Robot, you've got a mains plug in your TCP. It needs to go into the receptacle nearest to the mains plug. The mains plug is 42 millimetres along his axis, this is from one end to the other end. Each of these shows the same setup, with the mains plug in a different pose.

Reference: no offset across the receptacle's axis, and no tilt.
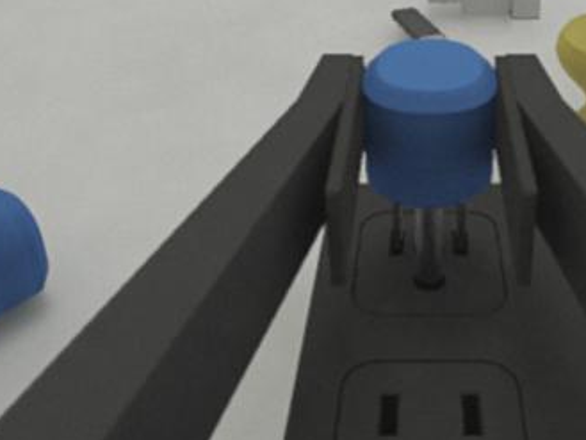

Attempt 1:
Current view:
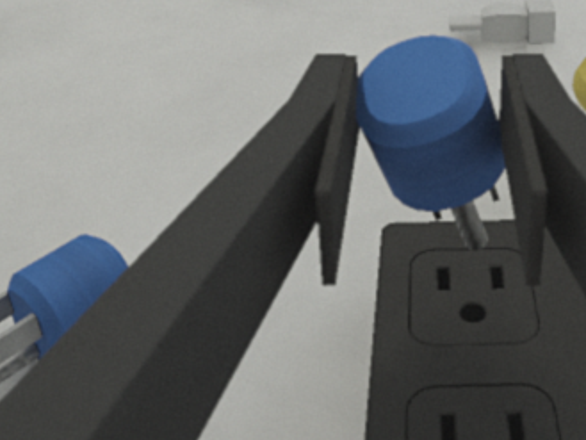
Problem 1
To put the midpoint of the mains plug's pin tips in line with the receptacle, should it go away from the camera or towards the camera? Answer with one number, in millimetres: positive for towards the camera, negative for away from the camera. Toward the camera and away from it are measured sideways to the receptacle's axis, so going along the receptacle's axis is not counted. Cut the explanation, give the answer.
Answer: -6.3
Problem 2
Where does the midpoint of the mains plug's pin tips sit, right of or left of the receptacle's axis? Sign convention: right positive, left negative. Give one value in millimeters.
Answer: -0.1
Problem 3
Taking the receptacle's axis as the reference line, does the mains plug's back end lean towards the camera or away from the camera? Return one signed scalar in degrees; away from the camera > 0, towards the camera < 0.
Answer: -17
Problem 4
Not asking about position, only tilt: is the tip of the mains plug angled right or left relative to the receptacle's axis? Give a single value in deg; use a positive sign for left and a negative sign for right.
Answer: -13
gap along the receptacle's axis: 25.7 mm

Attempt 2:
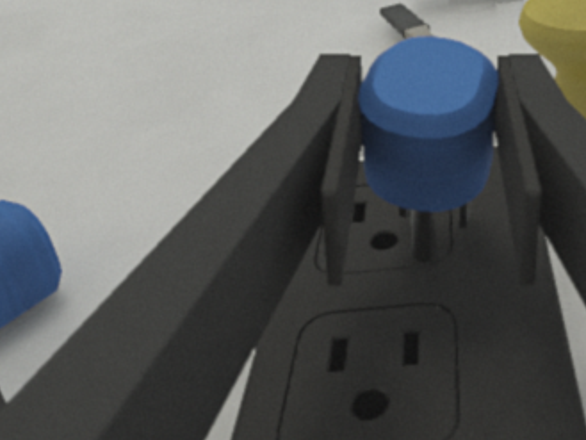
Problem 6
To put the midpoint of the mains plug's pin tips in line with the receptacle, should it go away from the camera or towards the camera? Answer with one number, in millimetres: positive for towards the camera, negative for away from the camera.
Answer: -8.2
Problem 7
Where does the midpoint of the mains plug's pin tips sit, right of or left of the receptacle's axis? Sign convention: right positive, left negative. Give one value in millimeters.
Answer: 8.9
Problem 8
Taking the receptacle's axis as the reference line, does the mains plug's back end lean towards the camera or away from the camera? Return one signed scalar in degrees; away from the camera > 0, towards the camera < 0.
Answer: -14
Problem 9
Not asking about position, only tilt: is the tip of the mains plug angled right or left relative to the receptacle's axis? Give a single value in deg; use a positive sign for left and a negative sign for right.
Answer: 5
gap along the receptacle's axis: 1.8 mm

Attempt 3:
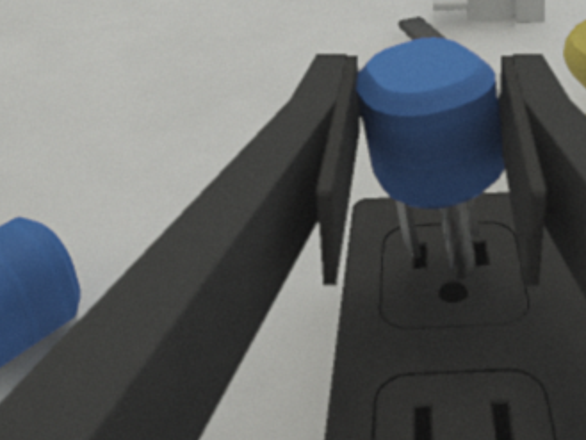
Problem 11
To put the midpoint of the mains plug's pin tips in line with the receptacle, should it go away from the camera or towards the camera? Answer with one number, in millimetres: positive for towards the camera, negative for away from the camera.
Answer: -2.2
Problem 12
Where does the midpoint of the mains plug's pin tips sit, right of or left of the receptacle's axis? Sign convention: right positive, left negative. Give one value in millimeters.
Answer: 0.0
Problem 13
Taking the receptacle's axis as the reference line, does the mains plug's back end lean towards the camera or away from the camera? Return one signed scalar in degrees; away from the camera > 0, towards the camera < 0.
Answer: 0
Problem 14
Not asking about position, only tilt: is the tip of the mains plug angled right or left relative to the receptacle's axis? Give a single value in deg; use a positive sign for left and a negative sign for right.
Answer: -5
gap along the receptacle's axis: 5.9 mm

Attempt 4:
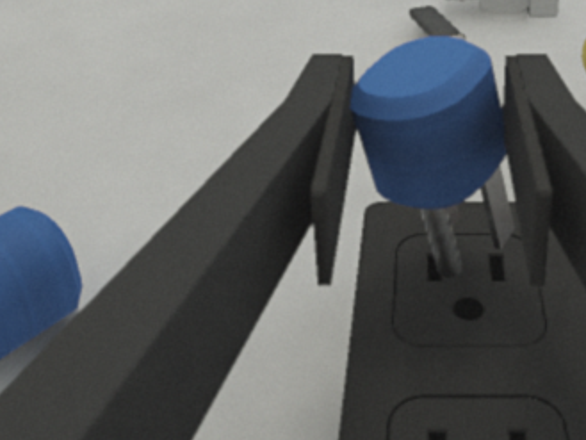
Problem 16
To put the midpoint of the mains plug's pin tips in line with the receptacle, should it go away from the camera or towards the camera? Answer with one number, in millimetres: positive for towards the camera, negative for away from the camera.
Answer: 3.2
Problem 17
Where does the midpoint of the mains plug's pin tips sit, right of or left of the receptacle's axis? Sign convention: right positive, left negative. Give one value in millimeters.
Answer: -0.6
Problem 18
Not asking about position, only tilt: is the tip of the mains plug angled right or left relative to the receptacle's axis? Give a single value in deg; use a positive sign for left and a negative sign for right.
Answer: -13
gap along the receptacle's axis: 5.9 mm

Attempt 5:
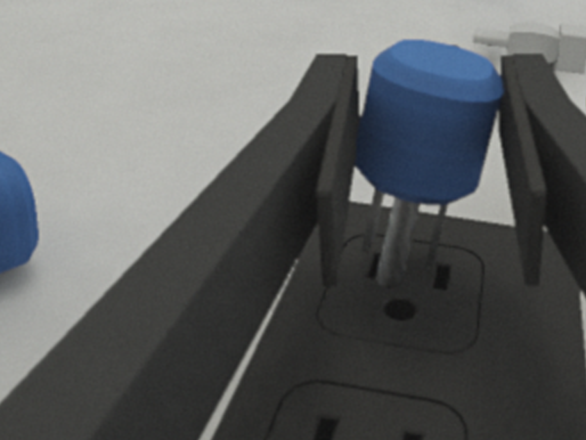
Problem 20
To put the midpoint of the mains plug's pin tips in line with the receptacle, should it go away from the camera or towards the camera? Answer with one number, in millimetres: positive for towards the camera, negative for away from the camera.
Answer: 2.4
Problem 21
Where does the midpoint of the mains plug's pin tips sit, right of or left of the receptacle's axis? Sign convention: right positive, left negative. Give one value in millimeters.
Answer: -2.5
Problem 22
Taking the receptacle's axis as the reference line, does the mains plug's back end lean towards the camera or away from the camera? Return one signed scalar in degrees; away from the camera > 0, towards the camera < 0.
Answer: 5
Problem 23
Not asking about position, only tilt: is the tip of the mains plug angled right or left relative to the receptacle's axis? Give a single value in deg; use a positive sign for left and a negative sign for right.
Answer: 7
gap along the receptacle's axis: 2.7 mm

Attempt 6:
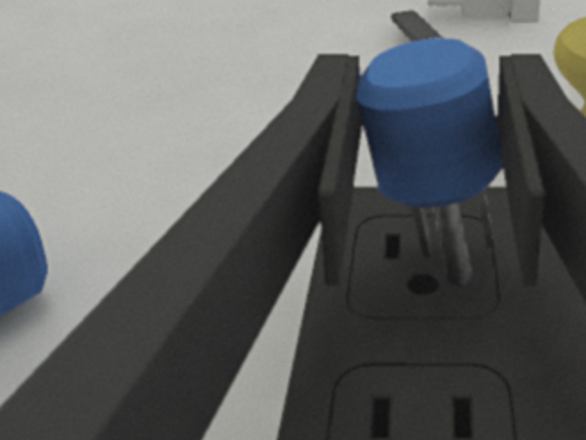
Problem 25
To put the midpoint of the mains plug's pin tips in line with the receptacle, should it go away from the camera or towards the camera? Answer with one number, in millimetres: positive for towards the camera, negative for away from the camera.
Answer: -2.7
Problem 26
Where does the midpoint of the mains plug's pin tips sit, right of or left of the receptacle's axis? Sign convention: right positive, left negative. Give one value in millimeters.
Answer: 7.0
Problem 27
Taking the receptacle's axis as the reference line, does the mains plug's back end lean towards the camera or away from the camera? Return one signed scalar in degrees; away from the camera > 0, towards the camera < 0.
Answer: 3
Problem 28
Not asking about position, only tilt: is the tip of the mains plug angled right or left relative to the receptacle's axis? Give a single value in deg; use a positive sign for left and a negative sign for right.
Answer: -11
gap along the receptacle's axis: 3.0 mm

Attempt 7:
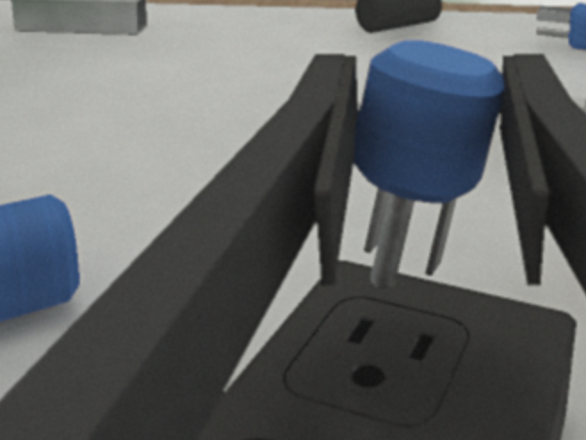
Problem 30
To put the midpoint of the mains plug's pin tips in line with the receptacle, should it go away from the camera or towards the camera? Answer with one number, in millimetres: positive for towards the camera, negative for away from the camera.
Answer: 4.8
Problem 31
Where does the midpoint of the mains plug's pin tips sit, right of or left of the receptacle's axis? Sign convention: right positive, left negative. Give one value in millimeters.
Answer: 1.8
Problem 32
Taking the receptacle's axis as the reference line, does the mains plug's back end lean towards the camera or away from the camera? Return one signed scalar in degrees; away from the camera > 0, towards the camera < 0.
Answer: 4
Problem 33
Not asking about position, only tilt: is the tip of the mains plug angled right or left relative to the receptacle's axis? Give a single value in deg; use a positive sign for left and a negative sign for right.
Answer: 10
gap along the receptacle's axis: 15.0 mm
